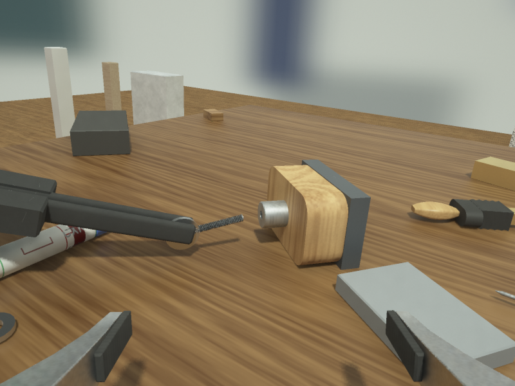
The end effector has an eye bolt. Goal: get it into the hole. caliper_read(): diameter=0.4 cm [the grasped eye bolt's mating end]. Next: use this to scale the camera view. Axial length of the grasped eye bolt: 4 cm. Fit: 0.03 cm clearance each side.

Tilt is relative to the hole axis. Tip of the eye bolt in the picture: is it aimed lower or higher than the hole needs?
higher
